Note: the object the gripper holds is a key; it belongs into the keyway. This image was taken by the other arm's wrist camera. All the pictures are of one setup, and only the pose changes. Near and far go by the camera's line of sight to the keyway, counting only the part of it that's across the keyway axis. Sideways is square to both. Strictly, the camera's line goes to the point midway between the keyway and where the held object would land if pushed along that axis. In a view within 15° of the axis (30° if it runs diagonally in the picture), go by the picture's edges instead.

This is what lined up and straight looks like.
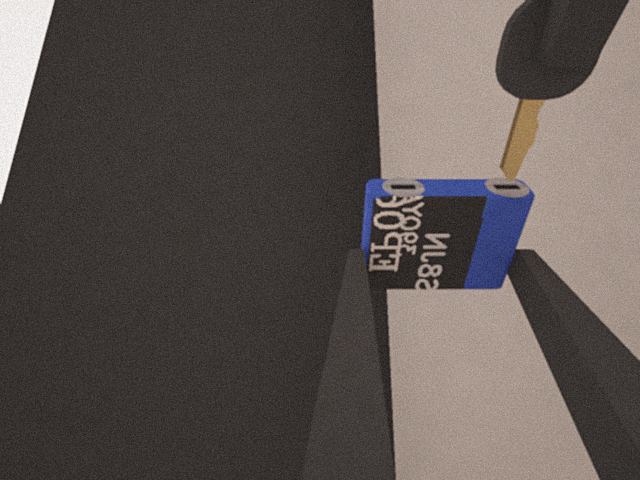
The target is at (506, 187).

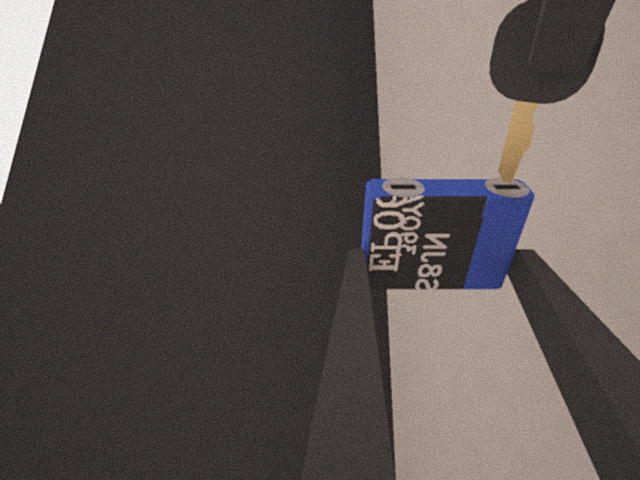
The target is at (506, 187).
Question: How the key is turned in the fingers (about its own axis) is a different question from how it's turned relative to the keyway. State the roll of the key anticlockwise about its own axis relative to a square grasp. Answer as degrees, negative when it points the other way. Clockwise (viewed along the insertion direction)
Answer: -14

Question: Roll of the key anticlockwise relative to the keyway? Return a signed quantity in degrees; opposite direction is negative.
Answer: -34

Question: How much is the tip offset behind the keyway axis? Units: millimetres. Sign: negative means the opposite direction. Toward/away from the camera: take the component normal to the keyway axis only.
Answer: +0.1

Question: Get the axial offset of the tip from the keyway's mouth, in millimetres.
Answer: 2.0 mm

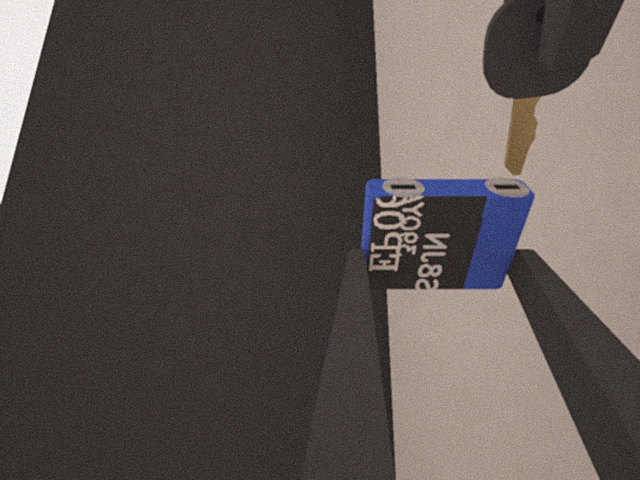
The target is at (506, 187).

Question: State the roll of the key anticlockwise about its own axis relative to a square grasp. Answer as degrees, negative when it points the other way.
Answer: -23

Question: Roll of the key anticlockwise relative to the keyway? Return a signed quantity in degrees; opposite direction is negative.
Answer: -9

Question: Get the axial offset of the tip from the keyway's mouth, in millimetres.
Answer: 4.9 mm

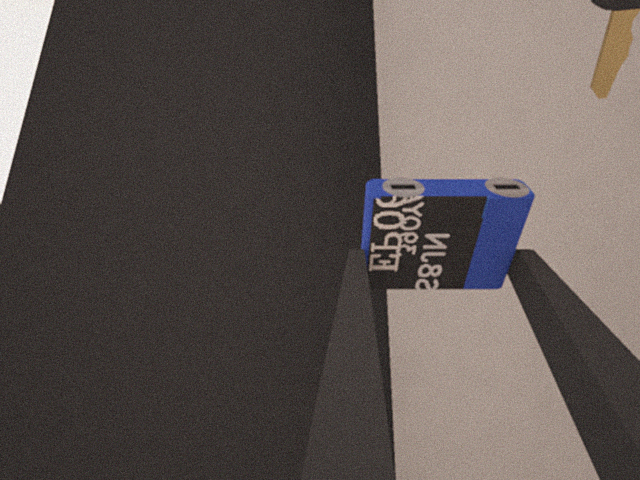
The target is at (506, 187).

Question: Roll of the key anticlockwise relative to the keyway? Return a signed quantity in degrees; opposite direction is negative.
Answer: -14

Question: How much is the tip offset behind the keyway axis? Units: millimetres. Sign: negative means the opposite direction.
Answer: +28.1

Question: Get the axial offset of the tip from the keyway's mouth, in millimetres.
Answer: 23.5 mm

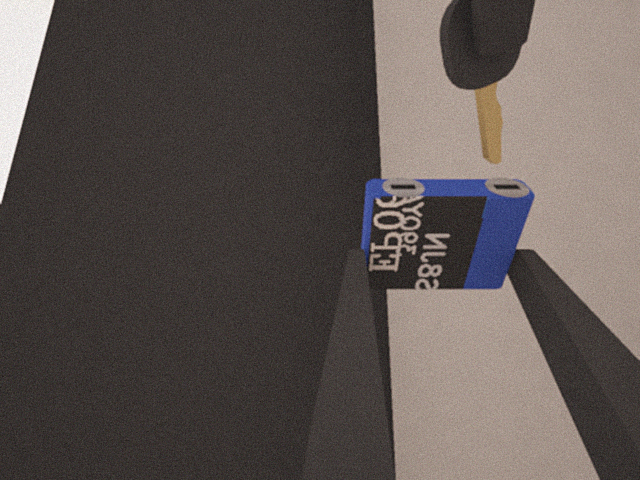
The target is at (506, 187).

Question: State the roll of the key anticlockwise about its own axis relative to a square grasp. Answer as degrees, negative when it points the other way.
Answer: +26

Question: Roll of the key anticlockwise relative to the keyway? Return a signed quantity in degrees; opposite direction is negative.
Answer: +25

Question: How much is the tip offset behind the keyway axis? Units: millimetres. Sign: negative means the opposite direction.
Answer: +3.3

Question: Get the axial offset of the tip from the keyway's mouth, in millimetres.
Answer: 5.9 mm

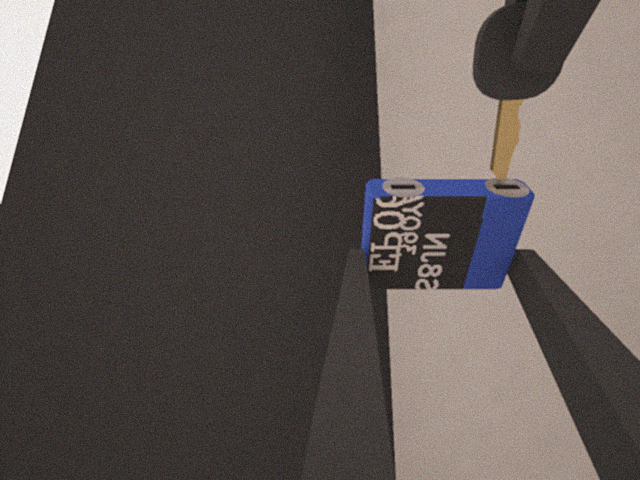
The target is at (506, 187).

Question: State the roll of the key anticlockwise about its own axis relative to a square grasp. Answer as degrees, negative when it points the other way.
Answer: +3

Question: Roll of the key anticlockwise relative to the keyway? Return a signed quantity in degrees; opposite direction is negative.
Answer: +3

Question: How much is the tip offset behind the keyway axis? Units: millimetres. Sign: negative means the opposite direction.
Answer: +4.0

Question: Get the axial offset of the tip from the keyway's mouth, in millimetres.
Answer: 0.7 mm

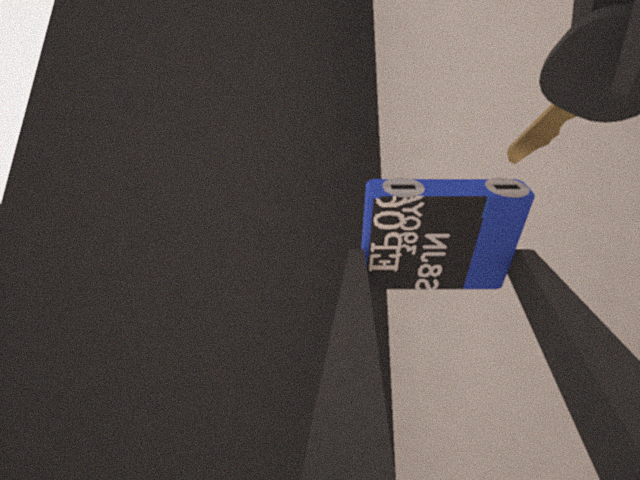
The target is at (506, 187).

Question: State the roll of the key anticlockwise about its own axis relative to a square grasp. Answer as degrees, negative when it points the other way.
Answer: -22

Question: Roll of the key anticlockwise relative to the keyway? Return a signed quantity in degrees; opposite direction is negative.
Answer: -25

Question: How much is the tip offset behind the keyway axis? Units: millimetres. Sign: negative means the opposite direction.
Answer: +1.3

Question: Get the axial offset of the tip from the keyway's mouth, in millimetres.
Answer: 8.6 mm
